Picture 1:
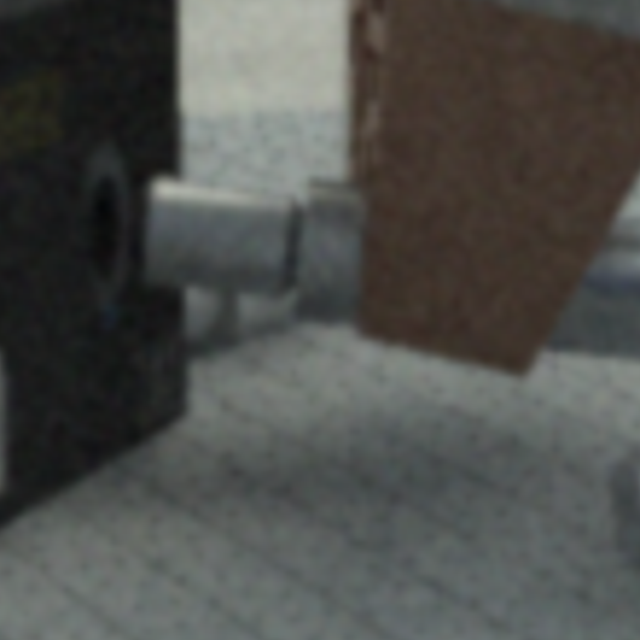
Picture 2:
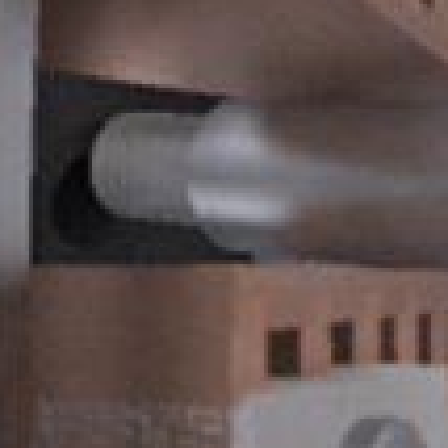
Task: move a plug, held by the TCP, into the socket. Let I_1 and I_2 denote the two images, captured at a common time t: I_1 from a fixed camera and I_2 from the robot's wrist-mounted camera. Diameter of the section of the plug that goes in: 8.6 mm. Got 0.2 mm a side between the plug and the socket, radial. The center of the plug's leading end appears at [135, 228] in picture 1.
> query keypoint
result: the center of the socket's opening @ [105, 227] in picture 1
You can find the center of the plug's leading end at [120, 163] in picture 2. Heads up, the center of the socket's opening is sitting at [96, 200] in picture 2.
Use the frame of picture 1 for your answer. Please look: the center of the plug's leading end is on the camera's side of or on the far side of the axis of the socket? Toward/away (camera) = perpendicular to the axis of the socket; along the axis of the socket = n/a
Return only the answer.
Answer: far side
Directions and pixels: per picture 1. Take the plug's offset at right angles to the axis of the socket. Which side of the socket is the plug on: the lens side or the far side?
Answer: the far side
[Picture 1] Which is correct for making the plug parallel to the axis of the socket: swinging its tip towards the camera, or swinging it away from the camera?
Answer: away
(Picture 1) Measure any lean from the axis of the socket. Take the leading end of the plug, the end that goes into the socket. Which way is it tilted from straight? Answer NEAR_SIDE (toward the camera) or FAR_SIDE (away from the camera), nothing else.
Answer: NEAR_SIDE
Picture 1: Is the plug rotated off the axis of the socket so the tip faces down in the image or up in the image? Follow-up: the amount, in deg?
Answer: 6 degrees up
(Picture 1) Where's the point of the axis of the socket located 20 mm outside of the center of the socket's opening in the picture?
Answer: [340, 229]
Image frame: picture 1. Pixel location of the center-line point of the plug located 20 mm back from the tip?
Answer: [374, 257]
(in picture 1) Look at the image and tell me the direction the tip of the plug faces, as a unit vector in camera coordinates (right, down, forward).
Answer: [-0.99, -0.11, 0.07]
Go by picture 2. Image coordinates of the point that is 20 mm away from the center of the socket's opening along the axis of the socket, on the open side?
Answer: [238, 270]
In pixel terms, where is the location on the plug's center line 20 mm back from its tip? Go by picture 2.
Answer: [302, 177]
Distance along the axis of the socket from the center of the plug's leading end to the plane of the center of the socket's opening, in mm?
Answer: 1.6 mm
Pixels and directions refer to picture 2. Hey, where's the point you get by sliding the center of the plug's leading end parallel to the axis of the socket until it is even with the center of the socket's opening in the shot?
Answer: [110, 159]
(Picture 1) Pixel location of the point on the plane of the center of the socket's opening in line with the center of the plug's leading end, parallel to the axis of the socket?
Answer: [117, 228]
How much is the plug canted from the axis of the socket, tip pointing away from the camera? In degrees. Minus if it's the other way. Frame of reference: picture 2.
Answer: -4
